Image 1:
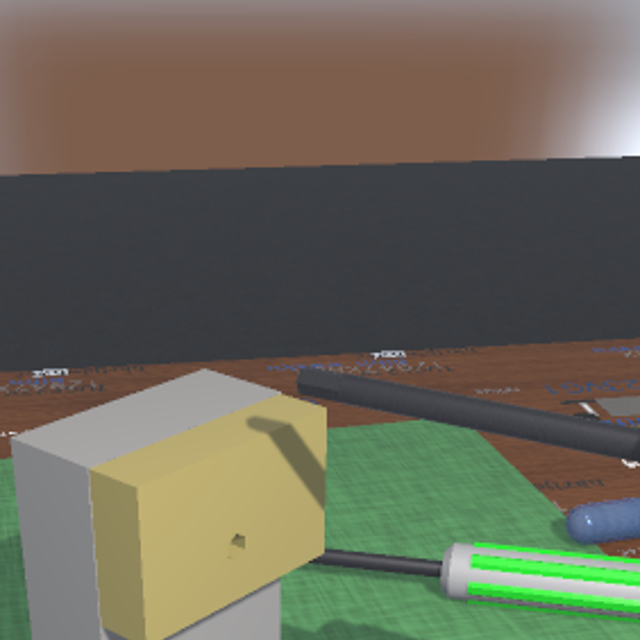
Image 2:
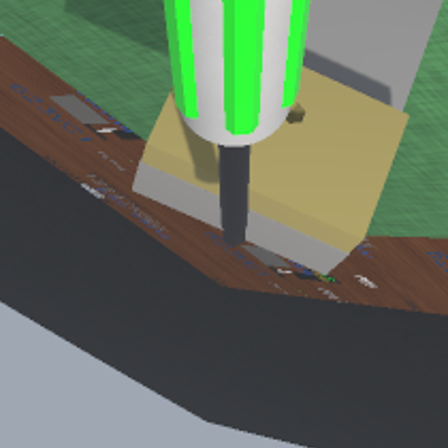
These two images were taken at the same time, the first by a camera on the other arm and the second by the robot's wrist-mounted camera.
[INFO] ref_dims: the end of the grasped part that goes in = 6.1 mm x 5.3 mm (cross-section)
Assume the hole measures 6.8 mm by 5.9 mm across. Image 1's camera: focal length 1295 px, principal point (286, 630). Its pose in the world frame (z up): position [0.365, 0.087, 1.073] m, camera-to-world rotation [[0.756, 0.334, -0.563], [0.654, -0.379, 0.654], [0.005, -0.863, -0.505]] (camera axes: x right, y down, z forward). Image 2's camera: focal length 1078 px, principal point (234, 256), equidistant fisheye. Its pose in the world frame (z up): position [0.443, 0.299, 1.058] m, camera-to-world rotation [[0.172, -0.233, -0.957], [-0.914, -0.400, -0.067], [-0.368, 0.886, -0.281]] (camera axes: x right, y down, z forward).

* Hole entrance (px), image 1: (236, 547)
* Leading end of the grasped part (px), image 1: (302, 380)
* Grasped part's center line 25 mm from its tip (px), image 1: (411, 401)
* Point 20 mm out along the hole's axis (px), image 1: (303, 574)
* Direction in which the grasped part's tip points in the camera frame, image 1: [-0.86, -0.25, 0.44]
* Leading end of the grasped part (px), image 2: (234, 235)
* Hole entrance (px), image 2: (293, 112)
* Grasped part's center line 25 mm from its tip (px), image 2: (234, 198)
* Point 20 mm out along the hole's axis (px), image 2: (311, 83)
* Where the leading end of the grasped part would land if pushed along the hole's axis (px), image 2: (222, 251)
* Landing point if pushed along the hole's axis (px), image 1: (243, 363)
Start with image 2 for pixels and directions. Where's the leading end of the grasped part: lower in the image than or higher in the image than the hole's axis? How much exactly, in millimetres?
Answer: 38.8 mm lower
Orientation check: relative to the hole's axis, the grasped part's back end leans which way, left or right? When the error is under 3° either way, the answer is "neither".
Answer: Left
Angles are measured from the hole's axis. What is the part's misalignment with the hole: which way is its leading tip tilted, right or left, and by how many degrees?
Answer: Right, 10 degrees
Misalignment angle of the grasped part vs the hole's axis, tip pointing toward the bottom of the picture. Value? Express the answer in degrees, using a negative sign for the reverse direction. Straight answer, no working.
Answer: 4
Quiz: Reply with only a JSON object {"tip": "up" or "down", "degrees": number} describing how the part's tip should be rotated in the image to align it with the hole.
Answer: {"tip": "up", "degrees": 4}
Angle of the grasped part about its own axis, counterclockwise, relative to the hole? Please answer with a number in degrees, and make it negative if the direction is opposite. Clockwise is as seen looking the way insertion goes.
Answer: 22
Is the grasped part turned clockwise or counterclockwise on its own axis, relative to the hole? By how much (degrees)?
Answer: 22° counterclockwise
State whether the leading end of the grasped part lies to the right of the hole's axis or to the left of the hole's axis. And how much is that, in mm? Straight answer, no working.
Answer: 18.8 mm left
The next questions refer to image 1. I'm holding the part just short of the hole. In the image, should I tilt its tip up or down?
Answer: Up
